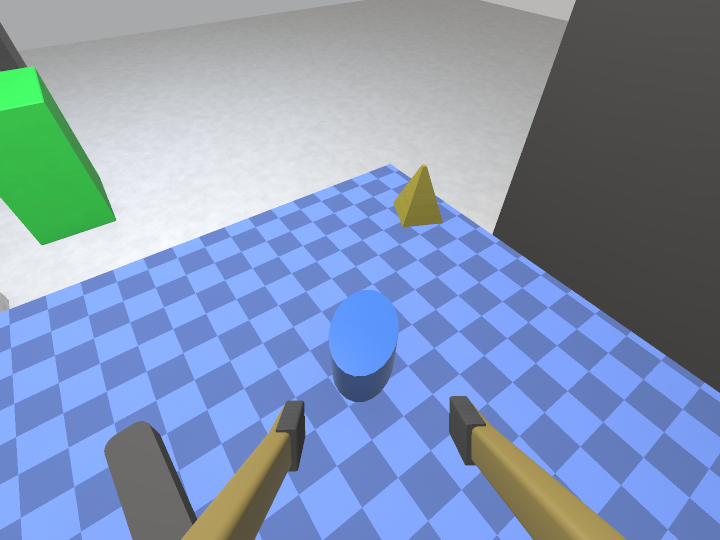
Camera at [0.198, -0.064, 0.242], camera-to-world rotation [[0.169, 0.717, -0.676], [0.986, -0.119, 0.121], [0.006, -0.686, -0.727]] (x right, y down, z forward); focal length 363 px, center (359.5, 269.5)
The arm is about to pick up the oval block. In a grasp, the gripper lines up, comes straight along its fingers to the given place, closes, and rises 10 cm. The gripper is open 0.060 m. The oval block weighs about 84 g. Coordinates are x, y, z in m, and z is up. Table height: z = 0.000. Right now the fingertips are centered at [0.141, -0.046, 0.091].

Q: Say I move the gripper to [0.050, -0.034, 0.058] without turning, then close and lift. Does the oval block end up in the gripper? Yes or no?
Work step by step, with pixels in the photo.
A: Open fingertips: [320, 297] and [411, 295]
Their height above the table: 0.058 m
Way in: clear.
Between the pads: nothing. They close 0.020 m to the side of it.
Answer: No

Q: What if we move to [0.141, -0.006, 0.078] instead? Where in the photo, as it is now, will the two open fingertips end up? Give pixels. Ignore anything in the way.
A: [397, 414] and [528, 411]

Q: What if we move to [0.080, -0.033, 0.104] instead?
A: [319, 284] and [437, 281]

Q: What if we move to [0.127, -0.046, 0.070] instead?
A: [307, 406] and [431, 403]

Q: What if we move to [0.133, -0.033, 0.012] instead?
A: [340, 454] and [441, 451]

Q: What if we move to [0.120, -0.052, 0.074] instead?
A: [294, 390] and [417, 387]

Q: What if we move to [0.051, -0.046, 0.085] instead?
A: [295, 272] and [396, 270]

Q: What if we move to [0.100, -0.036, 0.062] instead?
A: [323, 361] and [432, 358]

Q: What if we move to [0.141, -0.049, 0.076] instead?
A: [300, 433] and [435, 429]
